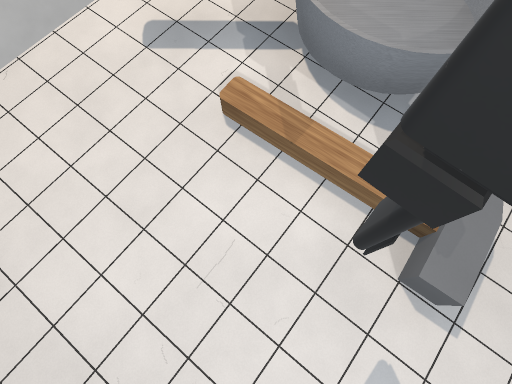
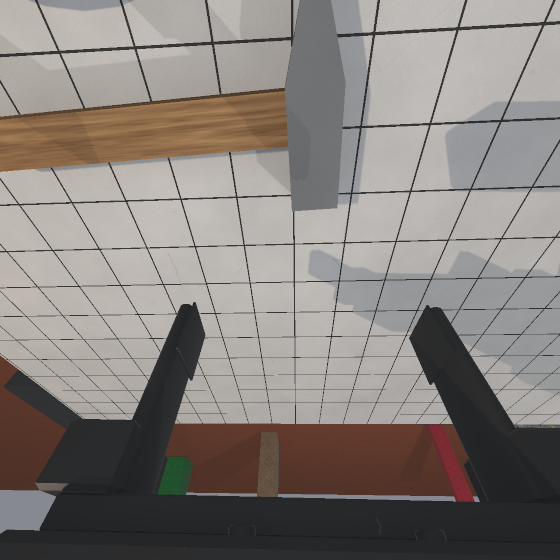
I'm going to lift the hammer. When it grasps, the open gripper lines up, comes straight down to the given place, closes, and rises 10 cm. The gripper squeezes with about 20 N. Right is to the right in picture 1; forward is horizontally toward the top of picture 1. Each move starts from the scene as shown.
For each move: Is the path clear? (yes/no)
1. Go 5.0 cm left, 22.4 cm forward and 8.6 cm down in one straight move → no
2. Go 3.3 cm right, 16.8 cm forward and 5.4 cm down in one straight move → no
